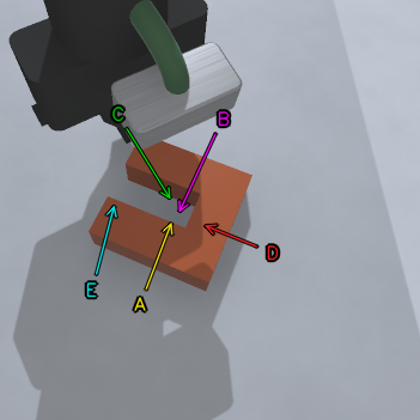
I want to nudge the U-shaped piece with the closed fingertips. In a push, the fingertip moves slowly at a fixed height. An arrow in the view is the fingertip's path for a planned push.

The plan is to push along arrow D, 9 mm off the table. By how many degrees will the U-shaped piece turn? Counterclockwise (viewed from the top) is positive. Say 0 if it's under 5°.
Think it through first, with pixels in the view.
The push goes from (256, 246) to (206, 226).
In the view, it goes mostly left.
The center of mass is at (178, 211).
The push's line passes through the center of mass.
Pushing left, through the center of mass, slides it with almost no turn.
Answer: 0
